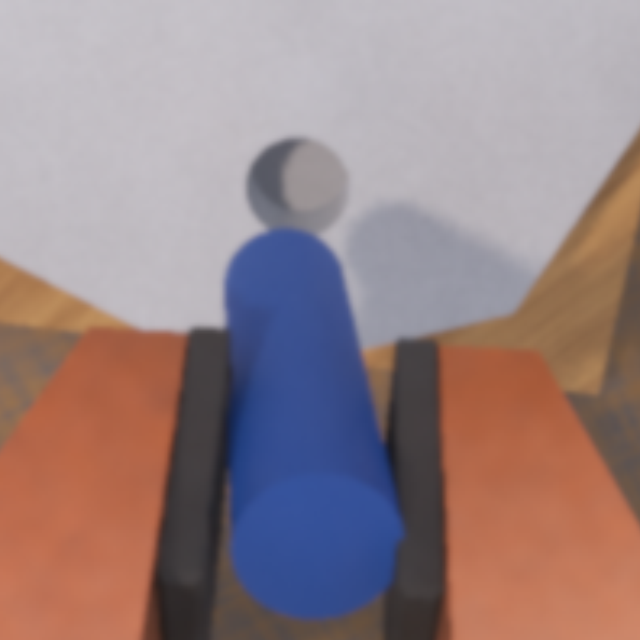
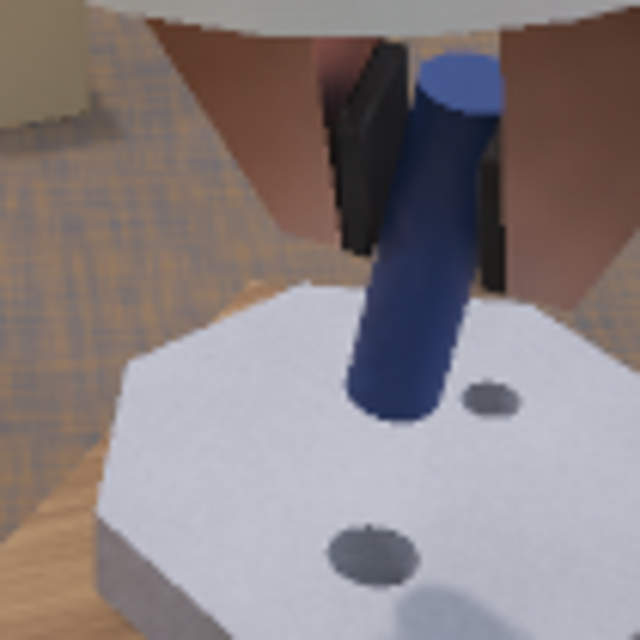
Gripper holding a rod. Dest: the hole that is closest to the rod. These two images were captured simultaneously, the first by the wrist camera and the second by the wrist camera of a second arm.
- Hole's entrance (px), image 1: [297, 188]
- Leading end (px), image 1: [284, 285]
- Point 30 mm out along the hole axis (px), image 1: [282, 330]
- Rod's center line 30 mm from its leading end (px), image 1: [313, 516]
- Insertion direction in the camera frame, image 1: [0.04, -0.41, 0.91]
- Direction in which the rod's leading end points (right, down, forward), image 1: [-0.05, -0.44, 0.90]
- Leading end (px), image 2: [392, 390]
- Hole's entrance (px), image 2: [373, 556]
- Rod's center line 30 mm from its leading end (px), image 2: [464, 113]
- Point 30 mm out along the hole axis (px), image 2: [410, 303]
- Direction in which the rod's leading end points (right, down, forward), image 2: [-0.01, 0.71, 0.70]
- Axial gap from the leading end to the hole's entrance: 20.6 mm
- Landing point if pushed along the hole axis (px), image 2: [368, 558]
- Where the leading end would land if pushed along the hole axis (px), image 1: [294, 195]

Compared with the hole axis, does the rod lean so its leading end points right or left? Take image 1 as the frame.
Left

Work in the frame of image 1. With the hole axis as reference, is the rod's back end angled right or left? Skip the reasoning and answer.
Right

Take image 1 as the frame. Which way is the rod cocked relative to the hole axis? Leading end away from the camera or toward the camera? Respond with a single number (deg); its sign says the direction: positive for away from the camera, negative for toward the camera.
-1

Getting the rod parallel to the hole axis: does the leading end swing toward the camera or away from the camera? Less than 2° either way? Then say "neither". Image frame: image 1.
neither
